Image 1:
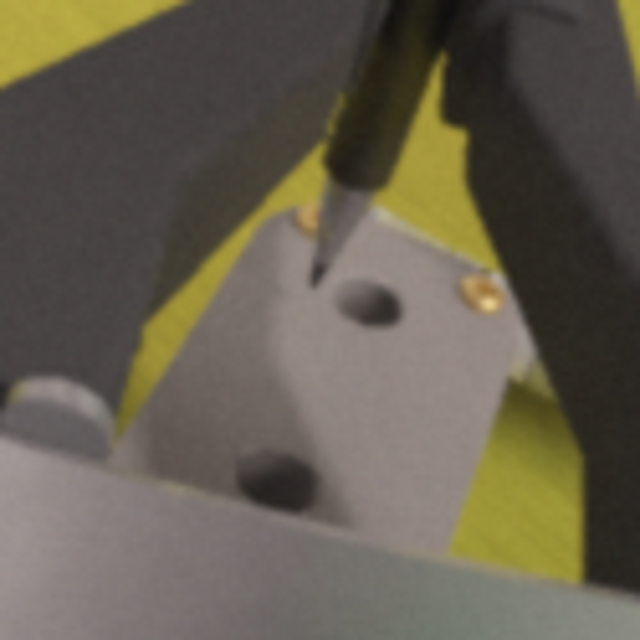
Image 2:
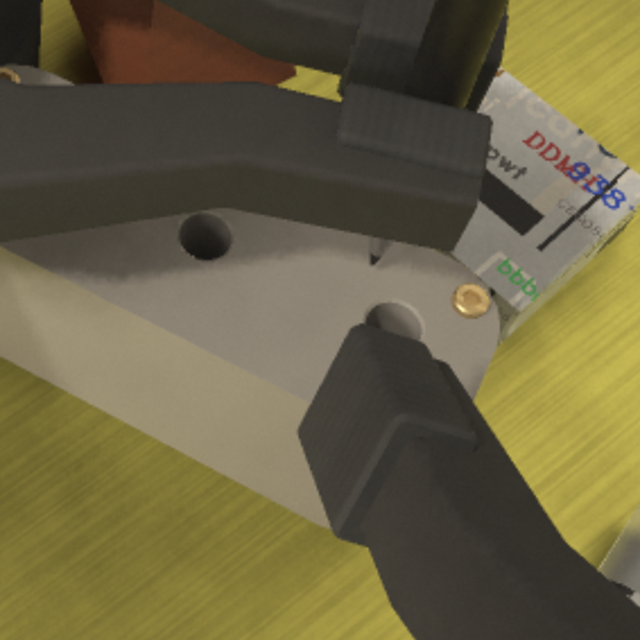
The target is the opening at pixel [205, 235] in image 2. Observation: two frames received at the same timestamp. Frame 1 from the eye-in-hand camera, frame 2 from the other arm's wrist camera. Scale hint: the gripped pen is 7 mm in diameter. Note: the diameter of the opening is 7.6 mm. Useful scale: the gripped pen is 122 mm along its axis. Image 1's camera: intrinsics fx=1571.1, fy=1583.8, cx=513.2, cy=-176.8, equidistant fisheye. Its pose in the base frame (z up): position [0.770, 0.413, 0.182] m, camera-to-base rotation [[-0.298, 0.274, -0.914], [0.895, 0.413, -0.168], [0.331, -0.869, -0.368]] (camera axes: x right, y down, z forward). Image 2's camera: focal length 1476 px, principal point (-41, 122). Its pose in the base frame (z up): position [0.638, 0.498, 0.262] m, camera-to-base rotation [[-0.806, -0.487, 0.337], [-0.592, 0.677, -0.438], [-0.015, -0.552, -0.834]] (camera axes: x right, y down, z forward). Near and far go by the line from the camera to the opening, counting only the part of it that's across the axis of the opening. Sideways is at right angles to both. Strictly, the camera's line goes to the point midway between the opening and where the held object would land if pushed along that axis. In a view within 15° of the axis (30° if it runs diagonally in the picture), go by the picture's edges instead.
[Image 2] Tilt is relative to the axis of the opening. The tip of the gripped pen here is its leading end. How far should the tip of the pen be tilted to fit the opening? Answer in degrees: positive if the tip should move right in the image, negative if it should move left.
-2°
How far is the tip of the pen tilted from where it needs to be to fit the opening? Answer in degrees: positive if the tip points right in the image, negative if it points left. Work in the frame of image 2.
+2°
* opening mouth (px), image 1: (278, 478)
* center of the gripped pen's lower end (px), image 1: (312, 287)
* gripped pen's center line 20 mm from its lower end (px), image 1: (369, 134)
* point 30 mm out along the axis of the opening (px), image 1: (373, 232)
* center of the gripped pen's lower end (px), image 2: (372, 263)
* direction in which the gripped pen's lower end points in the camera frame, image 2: [0.05, 0.56, 0.83]
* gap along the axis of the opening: 3.7 mm
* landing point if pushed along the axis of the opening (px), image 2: (366, 276)
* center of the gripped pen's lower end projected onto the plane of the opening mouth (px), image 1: (302, 313)
